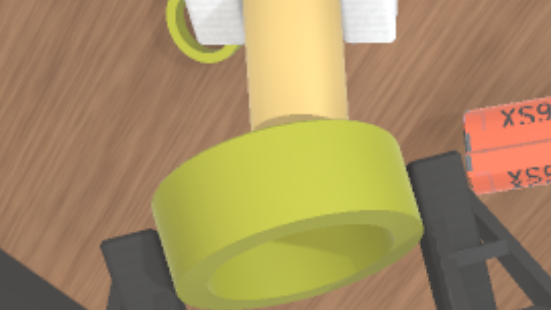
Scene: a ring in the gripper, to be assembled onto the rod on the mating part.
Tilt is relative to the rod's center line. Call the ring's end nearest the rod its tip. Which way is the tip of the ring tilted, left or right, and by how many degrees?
Left, 13 degrees
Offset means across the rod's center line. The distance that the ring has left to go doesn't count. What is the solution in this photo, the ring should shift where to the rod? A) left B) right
B
